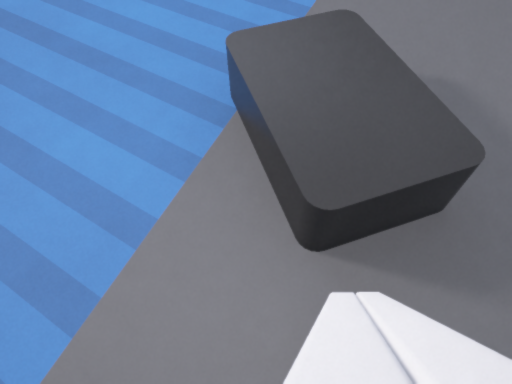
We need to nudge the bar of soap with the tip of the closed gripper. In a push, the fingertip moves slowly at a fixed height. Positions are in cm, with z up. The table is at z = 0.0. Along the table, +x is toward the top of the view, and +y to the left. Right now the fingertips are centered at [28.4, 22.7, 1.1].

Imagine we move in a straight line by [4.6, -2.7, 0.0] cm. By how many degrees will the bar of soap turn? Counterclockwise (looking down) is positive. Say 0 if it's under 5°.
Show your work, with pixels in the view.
The push goes from [352, 312] to [410, 174].
In the view, it goes mostly up.
The center of mass is at [331, 115].
The push's line passes right of the center of mass.
Pushing up, right of the center of mass, turns it counterclockwise.
Answer: 16
